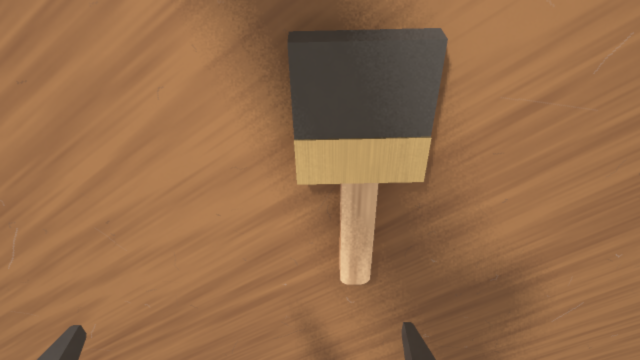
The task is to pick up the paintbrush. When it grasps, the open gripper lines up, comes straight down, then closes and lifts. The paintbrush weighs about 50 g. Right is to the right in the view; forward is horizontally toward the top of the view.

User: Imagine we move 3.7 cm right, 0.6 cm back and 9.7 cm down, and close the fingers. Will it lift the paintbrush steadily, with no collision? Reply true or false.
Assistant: true

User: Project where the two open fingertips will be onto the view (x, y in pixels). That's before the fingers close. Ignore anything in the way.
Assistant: (253, 147) and (446, 146)

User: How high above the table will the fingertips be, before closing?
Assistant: 0.8 cm

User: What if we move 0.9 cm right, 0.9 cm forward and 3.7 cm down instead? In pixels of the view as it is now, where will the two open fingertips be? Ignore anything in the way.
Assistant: (147, 217) and (415, 215)

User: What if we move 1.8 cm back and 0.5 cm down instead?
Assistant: (110, 345) and (392, 343)
